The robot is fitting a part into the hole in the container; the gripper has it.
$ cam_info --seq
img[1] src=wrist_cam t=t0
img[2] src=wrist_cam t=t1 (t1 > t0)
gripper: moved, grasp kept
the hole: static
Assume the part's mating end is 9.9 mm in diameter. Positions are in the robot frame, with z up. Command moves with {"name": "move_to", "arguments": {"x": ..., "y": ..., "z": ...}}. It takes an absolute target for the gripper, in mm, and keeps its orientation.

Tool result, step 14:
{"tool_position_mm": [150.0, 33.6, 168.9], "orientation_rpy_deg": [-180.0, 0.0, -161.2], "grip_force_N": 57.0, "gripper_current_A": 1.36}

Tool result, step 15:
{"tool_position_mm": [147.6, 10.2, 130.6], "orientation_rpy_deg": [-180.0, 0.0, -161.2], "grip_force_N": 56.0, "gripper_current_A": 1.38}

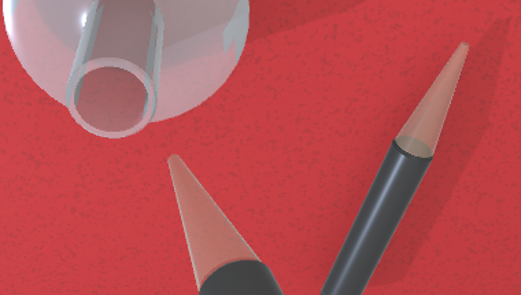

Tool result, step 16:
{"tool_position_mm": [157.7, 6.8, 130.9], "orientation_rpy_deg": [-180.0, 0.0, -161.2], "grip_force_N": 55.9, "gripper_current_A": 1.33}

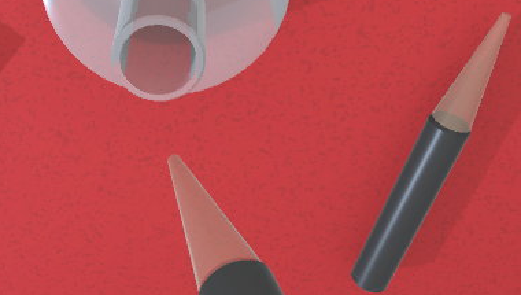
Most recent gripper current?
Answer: 1.33 A

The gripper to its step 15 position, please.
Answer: {"name": "move_to", "arguments": {"x": 147.6, "y": 10.2, "z": 130.6}}

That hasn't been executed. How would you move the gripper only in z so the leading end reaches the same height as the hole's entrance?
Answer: {"name": "move_to", "arguments": {"x": 157.7, "y": 6.8, "z": 124.2}}

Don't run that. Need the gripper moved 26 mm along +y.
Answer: {"name": "move_to", "arguments": {"x": 157.7, "y": 32.8, "z": 130.9}}
